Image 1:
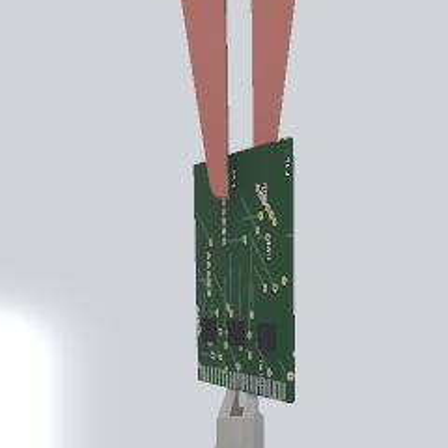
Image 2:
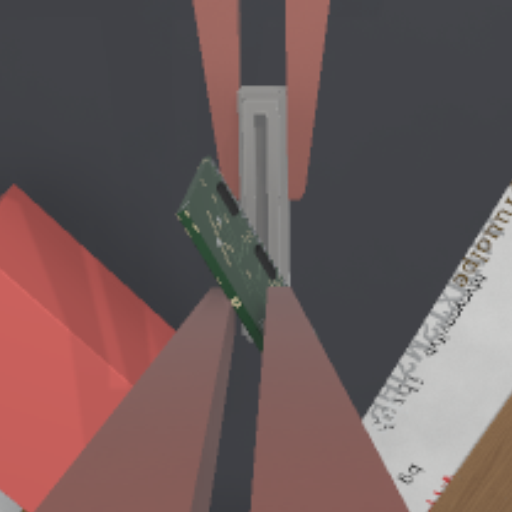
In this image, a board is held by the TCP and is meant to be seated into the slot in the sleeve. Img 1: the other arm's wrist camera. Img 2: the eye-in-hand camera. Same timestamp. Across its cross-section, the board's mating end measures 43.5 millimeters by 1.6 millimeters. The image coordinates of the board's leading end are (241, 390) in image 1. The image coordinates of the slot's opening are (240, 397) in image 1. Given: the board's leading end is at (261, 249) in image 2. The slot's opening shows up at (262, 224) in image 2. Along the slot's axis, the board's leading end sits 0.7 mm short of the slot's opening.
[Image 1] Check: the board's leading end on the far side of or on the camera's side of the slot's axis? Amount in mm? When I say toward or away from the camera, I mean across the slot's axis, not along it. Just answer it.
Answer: 5.0 mm to the far side
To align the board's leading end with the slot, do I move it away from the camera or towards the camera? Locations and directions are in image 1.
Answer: Towards
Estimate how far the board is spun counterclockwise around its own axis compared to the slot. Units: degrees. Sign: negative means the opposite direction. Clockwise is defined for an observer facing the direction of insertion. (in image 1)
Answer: 29
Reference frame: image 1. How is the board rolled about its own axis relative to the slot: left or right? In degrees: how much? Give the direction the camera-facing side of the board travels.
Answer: 29° right
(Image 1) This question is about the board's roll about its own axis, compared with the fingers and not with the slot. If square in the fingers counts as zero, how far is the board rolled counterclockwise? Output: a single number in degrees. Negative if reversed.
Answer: 29
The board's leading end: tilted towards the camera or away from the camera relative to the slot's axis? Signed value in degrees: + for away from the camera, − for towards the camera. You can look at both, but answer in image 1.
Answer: -1
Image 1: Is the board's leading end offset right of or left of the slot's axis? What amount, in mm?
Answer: 0.3 mm right
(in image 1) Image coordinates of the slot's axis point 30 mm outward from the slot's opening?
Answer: (241, 255)
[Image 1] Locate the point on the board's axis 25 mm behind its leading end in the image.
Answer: (240, 275)
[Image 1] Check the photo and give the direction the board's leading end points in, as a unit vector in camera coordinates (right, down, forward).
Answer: [0.01, 0.99, 0.14]
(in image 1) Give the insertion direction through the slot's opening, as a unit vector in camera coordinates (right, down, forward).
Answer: [-0.01, 0.99, 0.15]
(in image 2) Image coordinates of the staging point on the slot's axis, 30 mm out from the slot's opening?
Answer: (254, 260)
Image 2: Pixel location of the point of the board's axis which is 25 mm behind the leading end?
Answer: (258, 284)
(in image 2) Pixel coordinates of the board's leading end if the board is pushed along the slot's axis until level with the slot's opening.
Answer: (262, 248)
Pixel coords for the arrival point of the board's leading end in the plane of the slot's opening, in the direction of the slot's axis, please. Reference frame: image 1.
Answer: (241, 393)
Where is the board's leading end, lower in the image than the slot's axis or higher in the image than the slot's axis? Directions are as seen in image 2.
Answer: Lower
